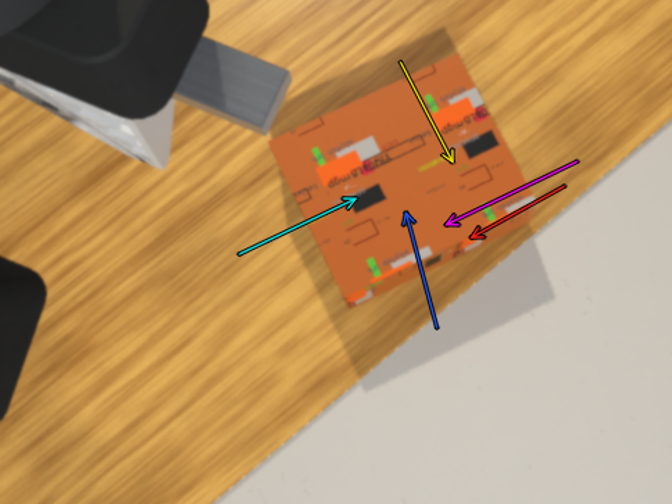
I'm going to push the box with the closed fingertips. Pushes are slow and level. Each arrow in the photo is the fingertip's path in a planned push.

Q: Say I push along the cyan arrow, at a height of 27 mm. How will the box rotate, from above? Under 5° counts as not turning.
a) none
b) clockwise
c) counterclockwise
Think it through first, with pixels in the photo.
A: The push goes from (239, 254) to (355, 198).
In the photo, it goes mostly right.
The center of mass is at (402, 183). Projected to the push's height, it's at (402, 177).
The push's line passes through the center of mass.
Pushing right, through the center of mass, slides it with almost no turn.
Answer: a
